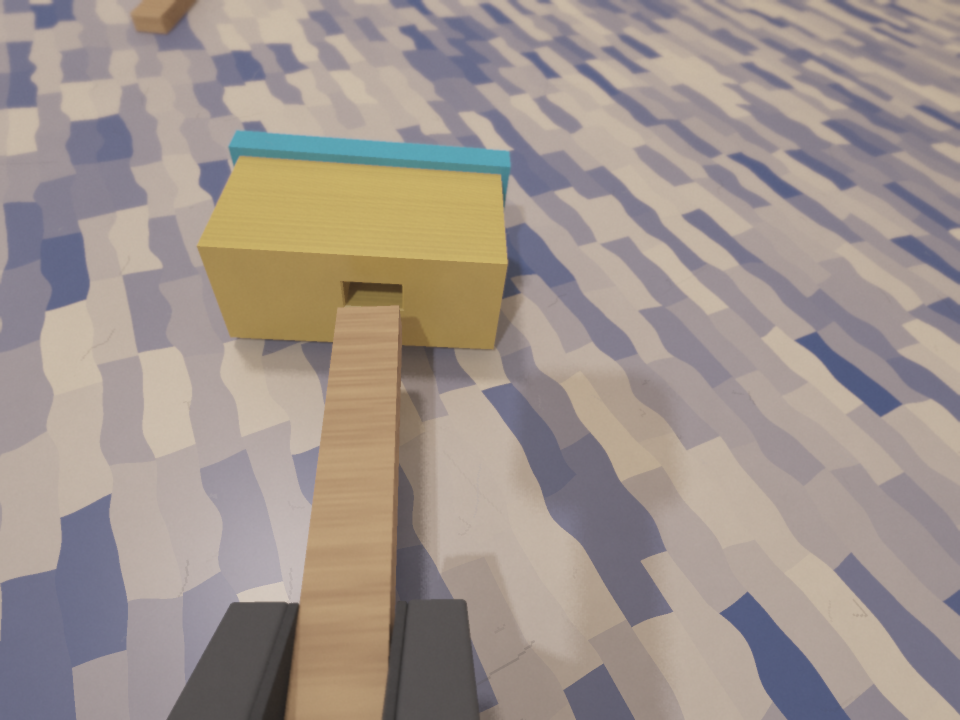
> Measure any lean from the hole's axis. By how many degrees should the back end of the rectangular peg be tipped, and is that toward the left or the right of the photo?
2.9°, toward the left.
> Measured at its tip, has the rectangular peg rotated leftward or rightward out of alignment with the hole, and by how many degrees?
Leftward, 2.9°
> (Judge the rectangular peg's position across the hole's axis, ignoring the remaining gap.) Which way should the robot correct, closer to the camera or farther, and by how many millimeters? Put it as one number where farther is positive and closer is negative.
+1.3 mm
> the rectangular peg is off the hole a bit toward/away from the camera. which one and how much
toward, 1.3 mm
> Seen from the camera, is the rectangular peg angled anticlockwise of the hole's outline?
Yes
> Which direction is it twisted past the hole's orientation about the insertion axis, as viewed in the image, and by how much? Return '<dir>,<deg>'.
counterclockwise,4.2
